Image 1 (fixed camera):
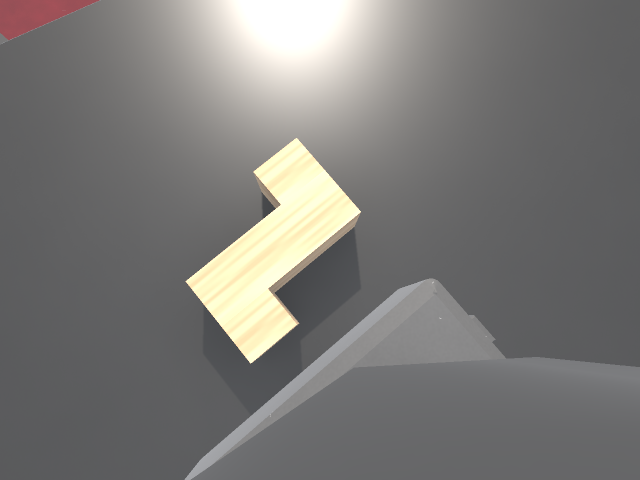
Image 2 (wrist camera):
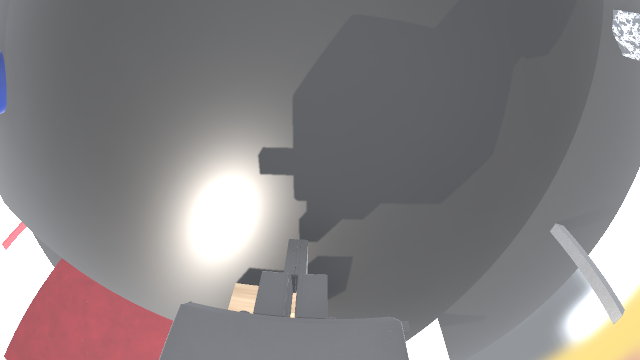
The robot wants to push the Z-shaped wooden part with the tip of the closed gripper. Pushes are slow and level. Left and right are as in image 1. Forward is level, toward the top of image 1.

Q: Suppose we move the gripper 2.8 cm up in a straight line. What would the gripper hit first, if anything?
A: Nothing
